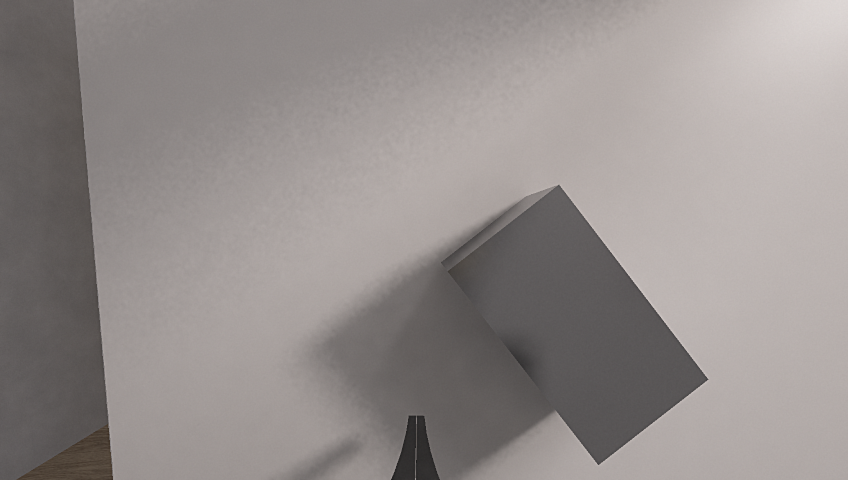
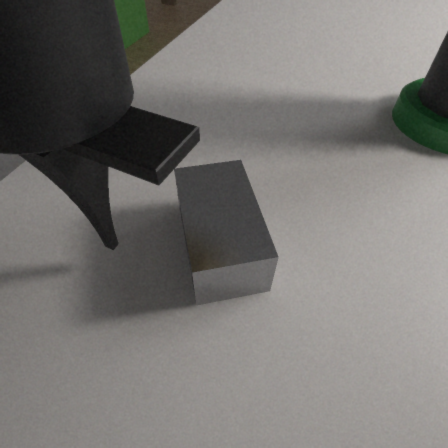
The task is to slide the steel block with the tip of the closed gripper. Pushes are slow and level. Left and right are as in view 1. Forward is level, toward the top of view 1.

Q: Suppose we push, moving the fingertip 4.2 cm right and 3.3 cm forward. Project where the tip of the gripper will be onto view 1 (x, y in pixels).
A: (544, 322)

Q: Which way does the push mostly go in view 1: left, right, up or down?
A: right

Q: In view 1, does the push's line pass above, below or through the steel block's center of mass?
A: Through it

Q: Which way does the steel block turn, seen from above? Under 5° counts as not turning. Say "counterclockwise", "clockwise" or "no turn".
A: no turn

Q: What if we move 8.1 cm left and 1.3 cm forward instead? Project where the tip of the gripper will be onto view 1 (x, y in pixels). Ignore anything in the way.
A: (167, 382)

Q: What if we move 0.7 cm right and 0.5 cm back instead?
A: (437, 435)
